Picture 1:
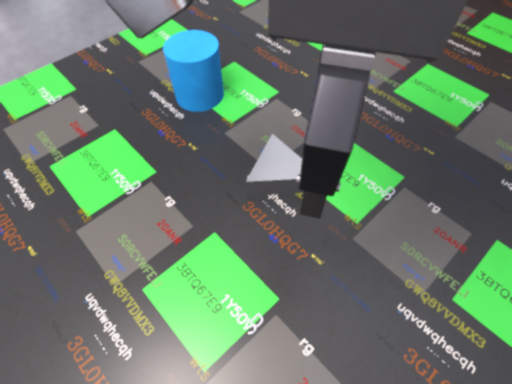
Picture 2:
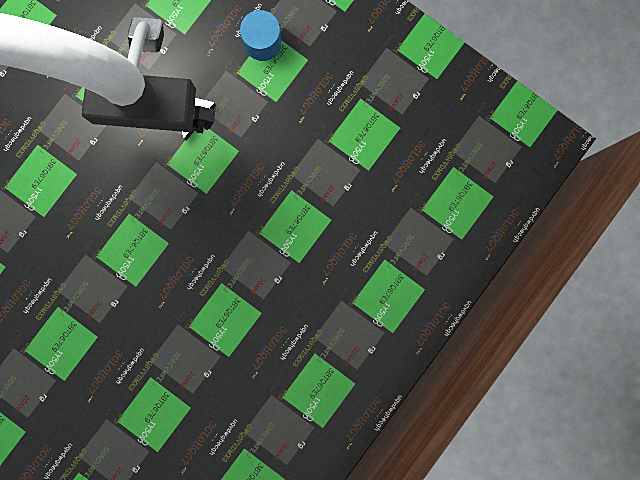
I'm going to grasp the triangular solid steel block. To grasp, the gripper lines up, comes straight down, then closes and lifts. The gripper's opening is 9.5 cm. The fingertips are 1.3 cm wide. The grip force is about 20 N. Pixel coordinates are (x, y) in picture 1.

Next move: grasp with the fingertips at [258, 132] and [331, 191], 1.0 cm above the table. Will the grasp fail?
No.
